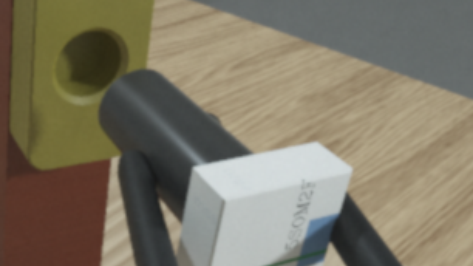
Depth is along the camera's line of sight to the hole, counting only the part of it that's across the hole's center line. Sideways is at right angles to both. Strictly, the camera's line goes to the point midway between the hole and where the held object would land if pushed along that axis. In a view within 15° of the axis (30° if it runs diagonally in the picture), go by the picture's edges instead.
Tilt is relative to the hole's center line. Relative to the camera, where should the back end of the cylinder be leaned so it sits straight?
Toward the camera
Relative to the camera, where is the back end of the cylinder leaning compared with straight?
Away from the camera
